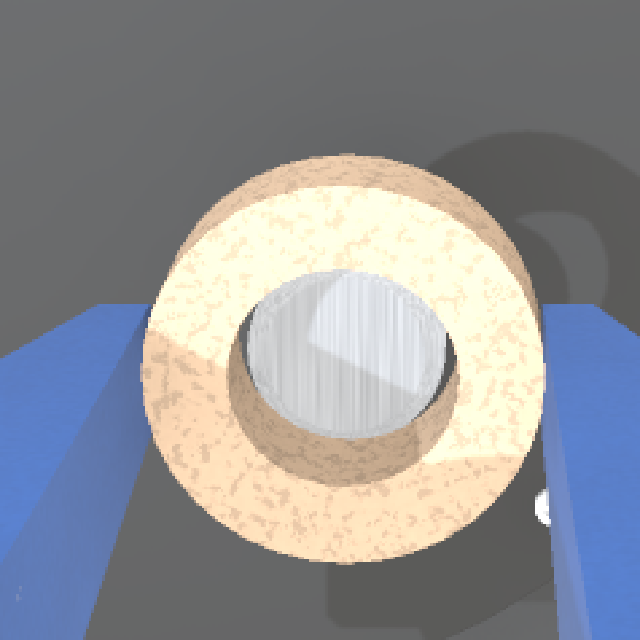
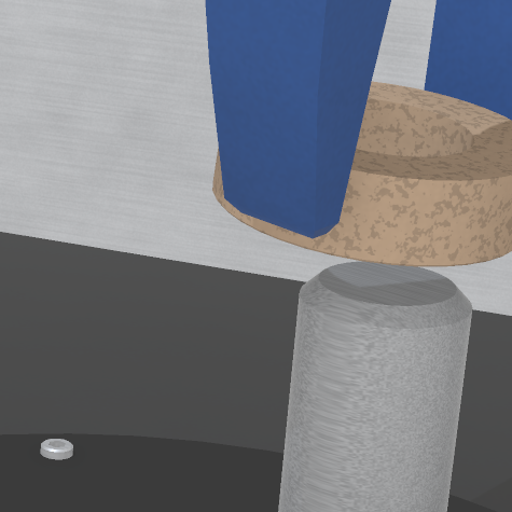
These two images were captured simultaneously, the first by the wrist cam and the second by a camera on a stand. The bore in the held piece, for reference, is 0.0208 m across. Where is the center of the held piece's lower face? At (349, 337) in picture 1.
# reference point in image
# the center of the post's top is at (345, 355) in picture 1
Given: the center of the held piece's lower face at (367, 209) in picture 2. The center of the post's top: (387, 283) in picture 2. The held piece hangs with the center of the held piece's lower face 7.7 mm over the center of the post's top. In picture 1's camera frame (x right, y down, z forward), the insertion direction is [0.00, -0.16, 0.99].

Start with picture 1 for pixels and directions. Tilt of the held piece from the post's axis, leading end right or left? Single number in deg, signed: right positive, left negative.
-1
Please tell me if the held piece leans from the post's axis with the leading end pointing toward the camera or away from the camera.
toward
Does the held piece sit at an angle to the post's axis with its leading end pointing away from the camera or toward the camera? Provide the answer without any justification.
toward
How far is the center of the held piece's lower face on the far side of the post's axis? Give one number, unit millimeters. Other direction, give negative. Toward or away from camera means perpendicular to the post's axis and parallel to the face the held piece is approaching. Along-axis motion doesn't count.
-4.3
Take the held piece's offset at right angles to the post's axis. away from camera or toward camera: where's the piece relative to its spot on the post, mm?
toward camera, 4.3 mm
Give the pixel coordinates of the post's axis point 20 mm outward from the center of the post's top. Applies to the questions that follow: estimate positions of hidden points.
(330, 424)
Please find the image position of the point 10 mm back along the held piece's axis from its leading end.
(343, 379)
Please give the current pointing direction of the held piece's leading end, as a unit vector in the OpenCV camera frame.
[0.00, -0.23, 0.97]
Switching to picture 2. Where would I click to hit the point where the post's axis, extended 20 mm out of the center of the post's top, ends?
(406, 114)
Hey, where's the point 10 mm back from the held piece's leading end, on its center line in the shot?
(382, 126)
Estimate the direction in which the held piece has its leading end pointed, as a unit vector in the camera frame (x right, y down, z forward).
[-0.10, 0.90, 0.42]
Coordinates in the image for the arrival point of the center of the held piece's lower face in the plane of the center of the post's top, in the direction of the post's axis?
(360, 272)
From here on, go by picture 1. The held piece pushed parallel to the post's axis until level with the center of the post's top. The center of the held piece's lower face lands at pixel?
(354, 314)
